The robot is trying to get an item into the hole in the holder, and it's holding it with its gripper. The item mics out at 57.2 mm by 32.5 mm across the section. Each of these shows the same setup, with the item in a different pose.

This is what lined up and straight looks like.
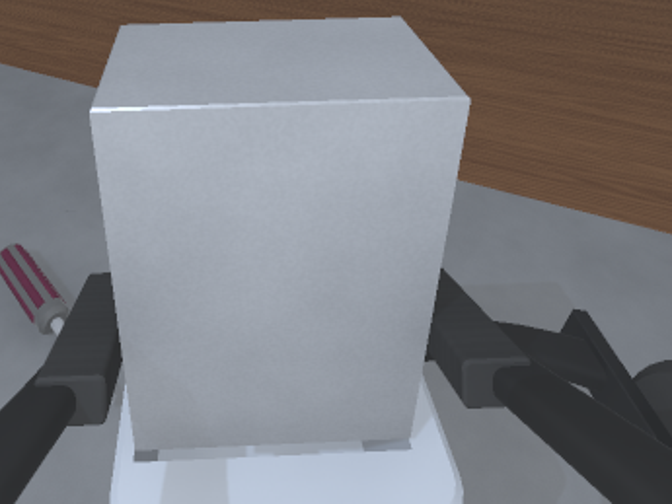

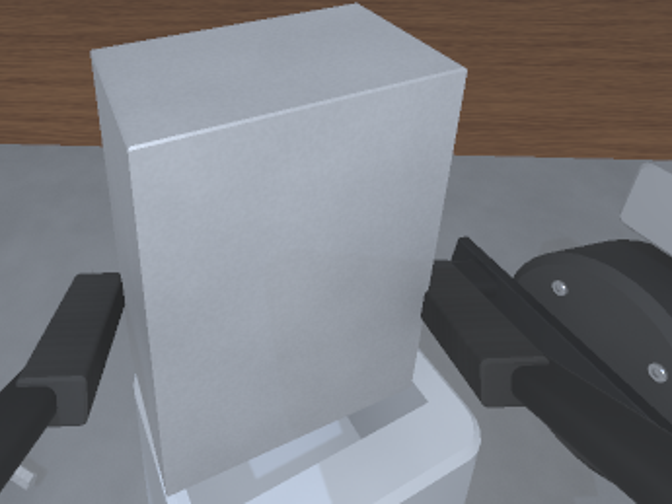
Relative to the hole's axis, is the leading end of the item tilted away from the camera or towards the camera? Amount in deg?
1° away
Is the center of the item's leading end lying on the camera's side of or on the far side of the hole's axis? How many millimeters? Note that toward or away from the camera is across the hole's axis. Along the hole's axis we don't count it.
1.3 mm to the camera's side
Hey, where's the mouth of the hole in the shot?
[285, 389]
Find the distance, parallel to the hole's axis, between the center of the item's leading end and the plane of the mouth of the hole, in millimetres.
8.4 mm

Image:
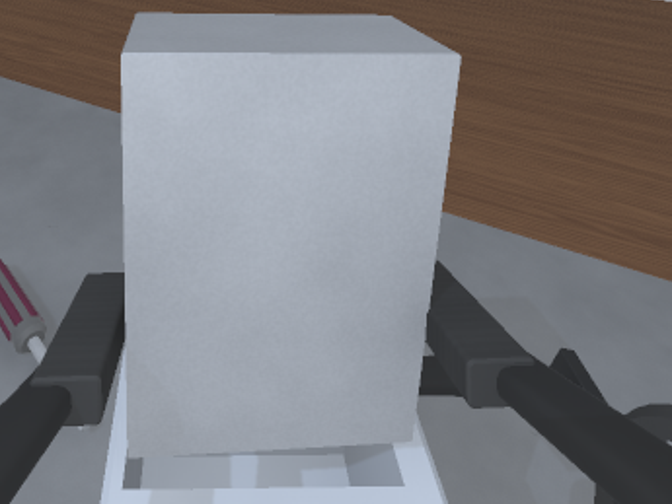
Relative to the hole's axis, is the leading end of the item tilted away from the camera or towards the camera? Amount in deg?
8° towards
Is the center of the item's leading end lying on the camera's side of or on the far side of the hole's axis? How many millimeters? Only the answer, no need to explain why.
0.4 mm to the camera's side
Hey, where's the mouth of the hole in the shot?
[257, 406]
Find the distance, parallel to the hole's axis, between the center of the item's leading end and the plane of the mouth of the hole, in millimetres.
8.6 mm

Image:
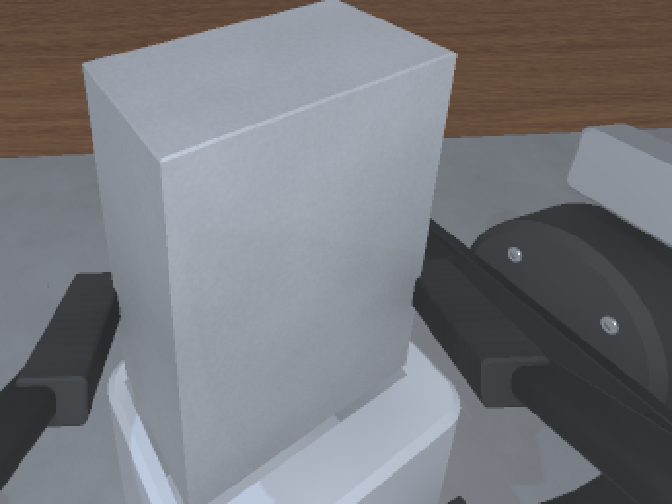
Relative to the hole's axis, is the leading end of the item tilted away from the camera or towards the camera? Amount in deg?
0°
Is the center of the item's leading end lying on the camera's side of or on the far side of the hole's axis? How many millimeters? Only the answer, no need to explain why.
0.1 mm to the camera's side
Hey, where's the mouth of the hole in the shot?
[265, 377]
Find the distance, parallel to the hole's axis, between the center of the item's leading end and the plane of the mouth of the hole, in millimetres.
3.0 mm

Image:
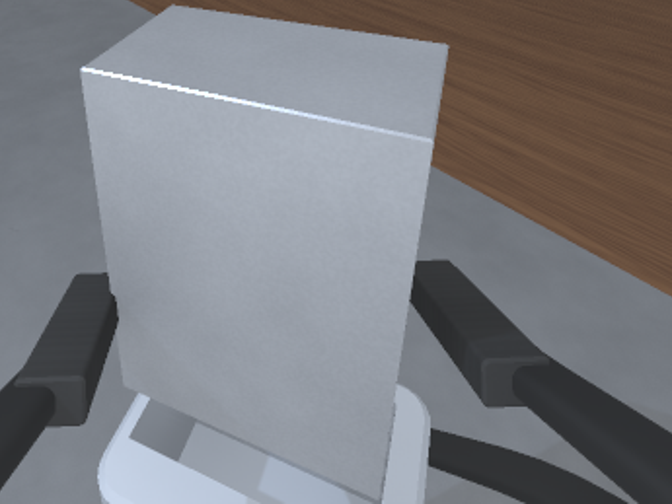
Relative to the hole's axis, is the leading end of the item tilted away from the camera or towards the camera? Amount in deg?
0°
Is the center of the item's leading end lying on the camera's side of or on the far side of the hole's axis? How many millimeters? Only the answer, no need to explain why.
0.0 mm
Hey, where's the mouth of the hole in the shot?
[265, 420]
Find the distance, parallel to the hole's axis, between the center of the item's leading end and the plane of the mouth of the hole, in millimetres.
18.5 mm

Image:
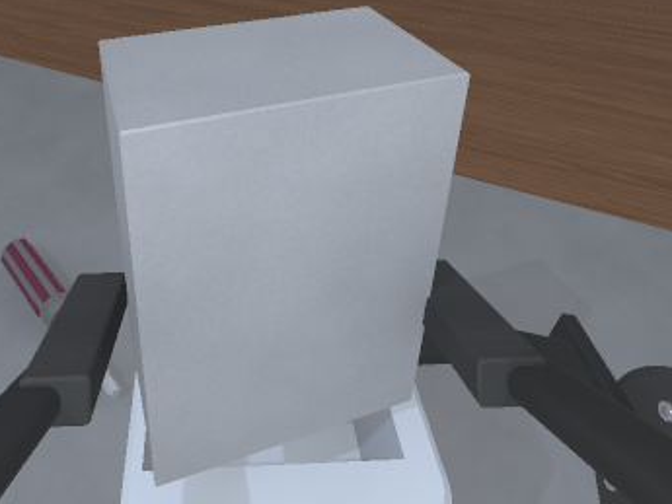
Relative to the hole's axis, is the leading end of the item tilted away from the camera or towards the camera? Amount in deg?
2° towards
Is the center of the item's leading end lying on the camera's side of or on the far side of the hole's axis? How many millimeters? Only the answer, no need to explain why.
3.5 mm to the camera's side
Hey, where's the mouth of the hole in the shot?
[266, 388]
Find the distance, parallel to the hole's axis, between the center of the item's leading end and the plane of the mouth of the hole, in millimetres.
12.0 mm

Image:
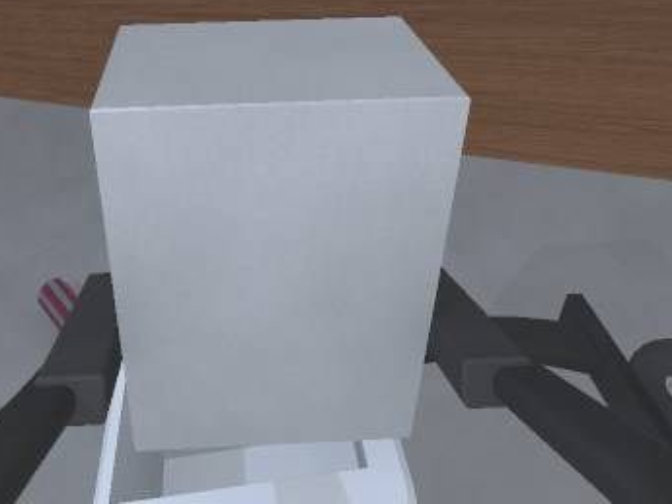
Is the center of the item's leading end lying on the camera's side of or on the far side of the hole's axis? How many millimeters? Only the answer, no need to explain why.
3.5 mm to the camera's side
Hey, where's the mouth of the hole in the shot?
[233, 408]
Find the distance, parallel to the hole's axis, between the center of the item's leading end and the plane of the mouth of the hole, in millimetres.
14.6 mm

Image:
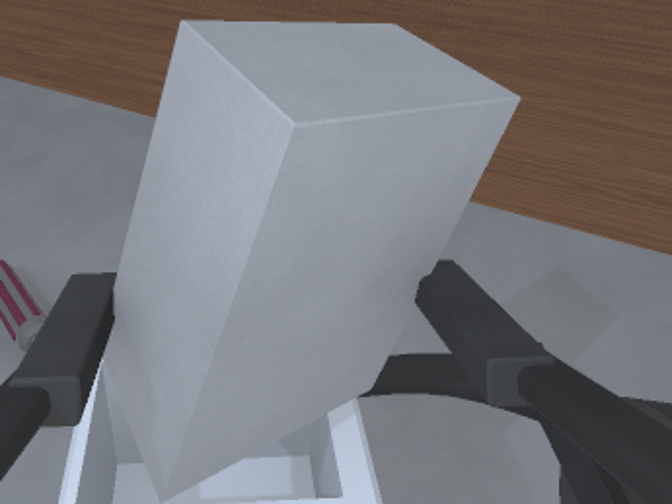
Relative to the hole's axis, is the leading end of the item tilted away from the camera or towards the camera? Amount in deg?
1° towards
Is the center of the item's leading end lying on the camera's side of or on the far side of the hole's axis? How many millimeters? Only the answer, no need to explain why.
0.3 mm to the far side
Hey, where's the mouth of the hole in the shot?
[209, 422]
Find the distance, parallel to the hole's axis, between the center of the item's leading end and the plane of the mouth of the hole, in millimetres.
17.7 mm
